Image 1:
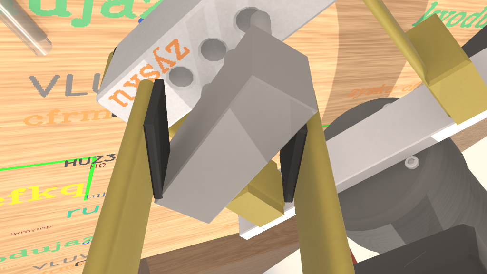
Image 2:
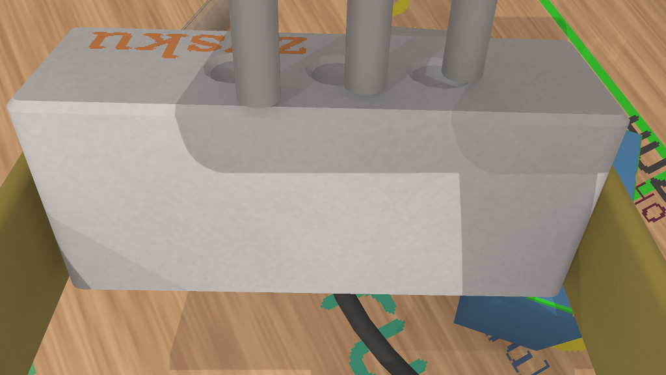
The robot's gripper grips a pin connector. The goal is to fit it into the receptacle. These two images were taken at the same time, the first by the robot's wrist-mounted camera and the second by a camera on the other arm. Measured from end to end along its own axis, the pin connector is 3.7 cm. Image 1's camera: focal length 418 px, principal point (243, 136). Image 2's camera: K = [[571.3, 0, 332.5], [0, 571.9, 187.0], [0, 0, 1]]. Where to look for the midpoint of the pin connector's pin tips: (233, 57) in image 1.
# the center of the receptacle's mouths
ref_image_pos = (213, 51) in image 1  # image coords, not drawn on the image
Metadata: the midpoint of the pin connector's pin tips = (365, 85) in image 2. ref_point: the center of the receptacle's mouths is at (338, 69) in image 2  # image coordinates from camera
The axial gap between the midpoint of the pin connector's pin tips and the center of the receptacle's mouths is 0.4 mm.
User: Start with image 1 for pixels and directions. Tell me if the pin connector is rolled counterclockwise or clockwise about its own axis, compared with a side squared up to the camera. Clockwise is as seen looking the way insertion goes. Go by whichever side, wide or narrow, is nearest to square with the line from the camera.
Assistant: Clockwise
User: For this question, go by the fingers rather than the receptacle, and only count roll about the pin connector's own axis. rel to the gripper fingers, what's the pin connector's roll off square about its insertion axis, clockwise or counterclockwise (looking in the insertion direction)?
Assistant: clockwise
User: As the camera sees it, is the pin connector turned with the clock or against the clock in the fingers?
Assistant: with
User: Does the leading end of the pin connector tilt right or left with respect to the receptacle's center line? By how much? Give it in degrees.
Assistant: 1° right
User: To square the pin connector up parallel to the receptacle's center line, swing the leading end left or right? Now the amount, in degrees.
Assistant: 1° left
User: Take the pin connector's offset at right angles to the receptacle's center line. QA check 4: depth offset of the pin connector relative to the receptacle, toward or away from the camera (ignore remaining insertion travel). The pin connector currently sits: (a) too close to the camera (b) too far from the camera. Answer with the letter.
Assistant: b
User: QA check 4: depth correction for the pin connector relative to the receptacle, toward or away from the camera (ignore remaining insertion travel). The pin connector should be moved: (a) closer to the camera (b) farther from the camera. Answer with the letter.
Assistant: a
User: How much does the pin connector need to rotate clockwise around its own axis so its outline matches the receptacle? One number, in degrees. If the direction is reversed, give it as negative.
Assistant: 16
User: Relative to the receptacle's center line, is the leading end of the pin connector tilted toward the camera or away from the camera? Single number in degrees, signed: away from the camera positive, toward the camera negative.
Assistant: 1
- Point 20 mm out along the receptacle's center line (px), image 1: (209, 101)
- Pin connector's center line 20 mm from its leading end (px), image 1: (230, 106)
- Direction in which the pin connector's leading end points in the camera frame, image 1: [0.02, -0.67, 0.75]
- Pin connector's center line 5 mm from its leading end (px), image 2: (367, 42)
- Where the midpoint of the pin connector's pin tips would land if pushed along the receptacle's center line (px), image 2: (364, 88)
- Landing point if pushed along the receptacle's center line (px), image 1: (233, 56)
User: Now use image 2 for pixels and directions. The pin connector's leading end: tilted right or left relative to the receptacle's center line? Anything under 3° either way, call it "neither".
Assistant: neither
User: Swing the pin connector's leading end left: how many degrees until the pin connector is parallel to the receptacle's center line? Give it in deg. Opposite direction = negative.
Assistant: 1
